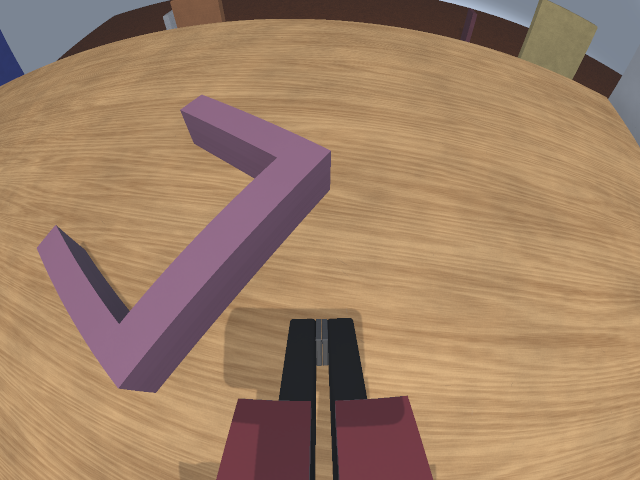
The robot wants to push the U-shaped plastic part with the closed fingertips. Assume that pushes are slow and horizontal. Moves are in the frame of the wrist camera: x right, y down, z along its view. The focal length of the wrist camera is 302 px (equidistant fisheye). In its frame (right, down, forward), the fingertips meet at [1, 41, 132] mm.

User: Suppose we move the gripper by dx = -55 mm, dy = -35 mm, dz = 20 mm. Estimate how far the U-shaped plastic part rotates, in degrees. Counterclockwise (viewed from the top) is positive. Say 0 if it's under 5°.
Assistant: 0

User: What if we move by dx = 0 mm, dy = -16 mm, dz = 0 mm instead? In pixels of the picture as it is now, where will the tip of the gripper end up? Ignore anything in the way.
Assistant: [322, 296]

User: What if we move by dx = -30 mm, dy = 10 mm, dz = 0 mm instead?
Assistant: [257, 349]

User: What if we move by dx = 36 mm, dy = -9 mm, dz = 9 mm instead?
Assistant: [395, 306]

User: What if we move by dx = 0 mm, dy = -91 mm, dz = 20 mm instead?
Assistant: [321, 144]
